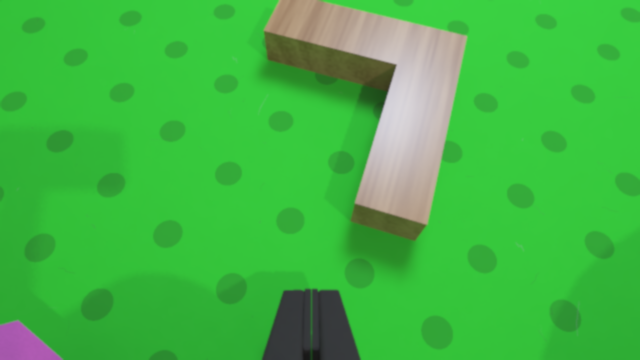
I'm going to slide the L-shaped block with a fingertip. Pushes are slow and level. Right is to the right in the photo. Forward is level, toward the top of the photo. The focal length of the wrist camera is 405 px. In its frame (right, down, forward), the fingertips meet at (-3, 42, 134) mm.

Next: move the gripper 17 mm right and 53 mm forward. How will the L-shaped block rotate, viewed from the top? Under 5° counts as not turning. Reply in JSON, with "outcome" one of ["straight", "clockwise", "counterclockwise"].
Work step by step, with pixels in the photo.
The push goes from (311, 307) to (355, 166).
In the photo, it goes mostly up.
The center of mass is at (380, 89). Projected to the push's height, it's at (382, 81).
The push's line passes through the center of mass.
Pushing up, through the center of mass, slides it with almost no turn.
Answer: {"outcome": "straight"}
